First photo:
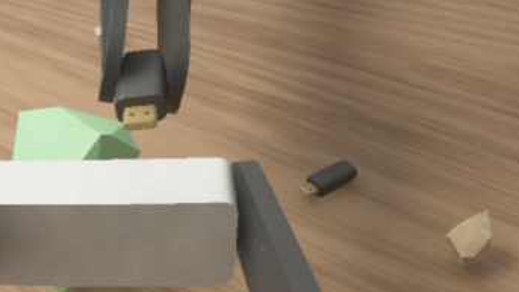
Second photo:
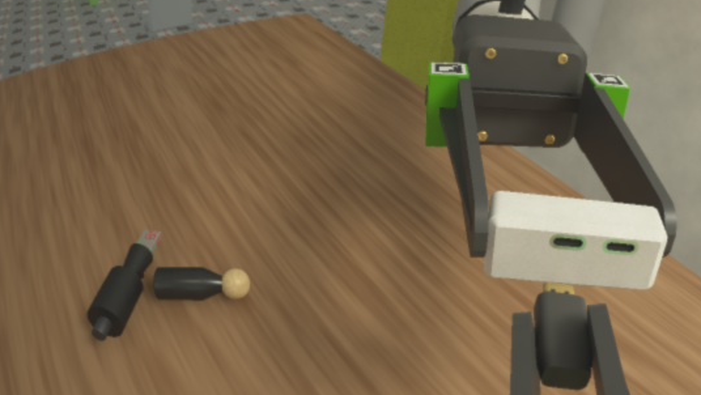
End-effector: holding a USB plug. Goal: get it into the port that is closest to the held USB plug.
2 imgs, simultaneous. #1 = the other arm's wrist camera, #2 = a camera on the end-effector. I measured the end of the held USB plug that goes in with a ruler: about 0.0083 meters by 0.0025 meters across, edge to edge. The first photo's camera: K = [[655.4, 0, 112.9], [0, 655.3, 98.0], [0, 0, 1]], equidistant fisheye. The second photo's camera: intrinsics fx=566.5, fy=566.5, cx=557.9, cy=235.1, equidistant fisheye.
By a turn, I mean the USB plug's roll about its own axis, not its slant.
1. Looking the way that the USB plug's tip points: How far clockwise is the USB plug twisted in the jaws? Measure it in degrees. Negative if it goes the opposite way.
+18
